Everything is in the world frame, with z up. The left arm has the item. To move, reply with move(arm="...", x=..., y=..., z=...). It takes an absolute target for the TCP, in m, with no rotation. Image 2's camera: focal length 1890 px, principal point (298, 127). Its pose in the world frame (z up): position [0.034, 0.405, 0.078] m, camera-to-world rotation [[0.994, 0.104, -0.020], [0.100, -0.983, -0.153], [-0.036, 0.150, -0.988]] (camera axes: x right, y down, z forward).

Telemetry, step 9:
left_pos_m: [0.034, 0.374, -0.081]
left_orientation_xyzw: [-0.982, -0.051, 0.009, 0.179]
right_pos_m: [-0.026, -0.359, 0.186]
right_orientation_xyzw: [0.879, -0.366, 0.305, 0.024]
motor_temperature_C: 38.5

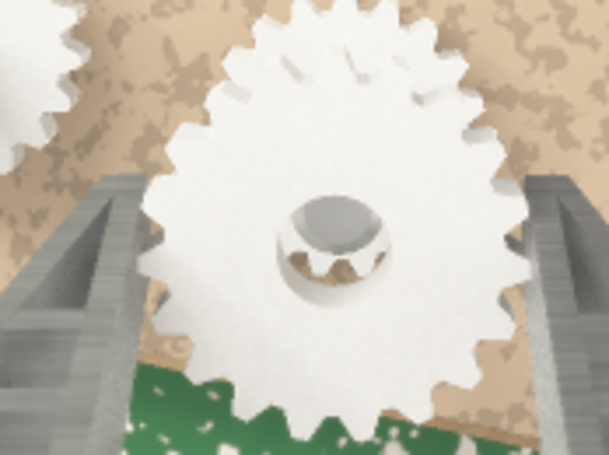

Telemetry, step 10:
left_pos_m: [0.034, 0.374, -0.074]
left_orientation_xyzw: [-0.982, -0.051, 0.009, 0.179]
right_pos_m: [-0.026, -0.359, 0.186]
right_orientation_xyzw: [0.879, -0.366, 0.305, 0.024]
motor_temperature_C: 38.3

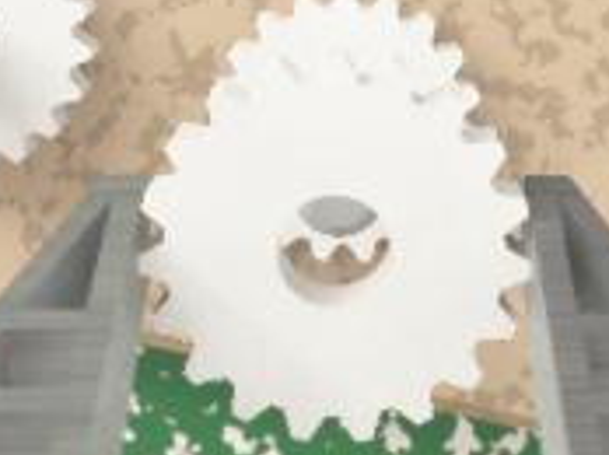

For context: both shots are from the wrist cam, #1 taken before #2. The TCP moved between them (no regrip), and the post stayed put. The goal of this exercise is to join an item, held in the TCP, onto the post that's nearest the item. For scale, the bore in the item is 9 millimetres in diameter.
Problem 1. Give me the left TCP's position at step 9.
[0.034, 0.374, -0.081]
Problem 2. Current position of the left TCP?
[0.034, 0.374, -0.074]
